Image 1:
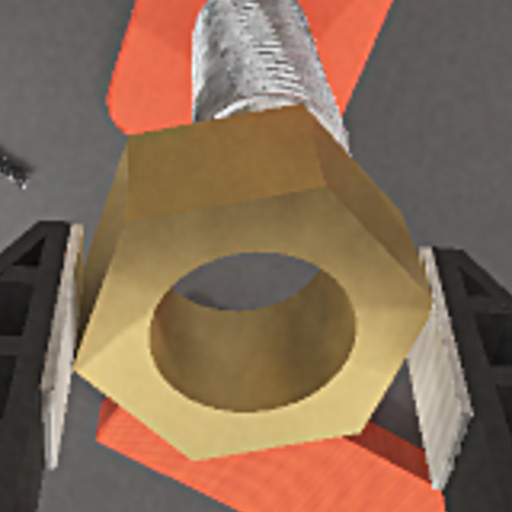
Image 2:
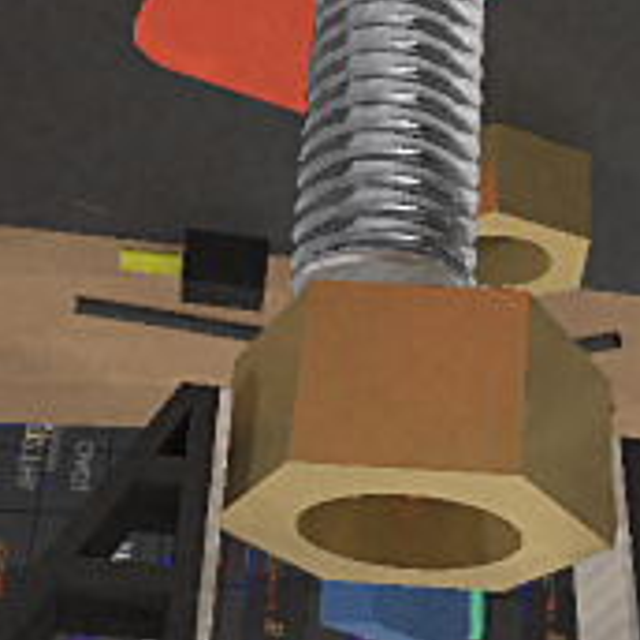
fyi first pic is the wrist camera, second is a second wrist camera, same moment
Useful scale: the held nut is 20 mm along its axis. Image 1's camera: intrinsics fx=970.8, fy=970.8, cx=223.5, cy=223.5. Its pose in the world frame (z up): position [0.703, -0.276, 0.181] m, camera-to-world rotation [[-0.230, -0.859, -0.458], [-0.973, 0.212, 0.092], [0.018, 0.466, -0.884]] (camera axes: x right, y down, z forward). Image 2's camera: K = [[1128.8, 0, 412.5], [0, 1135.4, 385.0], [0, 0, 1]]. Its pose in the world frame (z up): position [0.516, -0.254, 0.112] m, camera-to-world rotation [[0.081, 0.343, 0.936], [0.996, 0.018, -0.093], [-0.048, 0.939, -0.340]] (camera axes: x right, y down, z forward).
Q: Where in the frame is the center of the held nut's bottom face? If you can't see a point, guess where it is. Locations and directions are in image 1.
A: [240, 240]
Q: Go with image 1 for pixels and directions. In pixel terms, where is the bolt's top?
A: [271, 171]
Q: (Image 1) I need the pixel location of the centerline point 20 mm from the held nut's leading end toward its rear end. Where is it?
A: [252, 334]
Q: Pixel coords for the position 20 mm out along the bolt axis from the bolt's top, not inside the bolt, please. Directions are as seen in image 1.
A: [281, 237]
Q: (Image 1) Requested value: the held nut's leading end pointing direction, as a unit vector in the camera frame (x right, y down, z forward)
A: [-0.06, -0.55, 0.83]
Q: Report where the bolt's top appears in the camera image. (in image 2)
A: [381, 300]
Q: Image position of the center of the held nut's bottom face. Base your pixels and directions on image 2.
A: [422, 368]
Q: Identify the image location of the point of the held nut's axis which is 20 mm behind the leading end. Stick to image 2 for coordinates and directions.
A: [409, 531]
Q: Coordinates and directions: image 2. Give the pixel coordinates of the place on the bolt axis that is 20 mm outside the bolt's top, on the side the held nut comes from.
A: [371, 455]
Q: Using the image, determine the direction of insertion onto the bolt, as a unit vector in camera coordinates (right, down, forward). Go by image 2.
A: [0.05, -0.94, 0.34]
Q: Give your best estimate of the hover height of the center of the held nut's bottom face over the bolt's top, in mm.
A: 11 mm
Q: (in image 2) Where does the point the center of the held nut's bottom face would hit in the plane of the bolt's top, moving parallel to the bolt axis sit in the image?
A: [426, 286]
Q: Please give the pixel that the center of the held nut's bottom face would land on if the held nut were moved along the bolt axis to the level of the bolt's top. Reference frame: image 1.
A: [238, 205]
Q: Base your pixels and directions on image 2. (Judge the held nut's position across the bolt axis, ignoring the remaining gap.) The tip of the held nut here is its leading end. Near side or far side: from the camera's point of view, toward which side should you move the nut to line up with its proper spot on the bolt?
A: Far side
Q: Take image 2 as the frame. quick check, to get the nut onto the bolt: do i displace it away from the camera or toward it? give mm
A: away from the camera, 5 mm
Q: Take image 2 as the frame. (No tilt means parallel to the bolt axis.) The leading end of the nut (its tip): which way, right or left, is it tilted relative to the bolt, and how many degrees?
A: Right, 2°
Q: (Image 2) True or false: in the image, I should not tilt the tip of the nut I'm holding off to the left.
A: False
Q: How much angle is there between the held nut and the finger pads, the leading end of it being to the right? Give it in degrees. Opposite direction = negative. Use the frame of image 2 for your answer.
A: 3
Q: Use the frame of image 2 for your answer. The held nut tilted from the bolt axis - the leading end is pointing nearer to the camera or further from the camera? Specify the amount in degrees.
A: further, 6°
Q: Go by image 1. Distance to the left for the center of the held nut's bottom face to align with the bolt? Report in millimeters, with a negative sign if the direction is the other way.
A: -5
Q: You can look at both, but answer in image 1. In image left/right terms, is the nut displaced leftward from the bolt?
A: Yes
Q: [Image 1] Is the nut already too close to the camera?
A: No
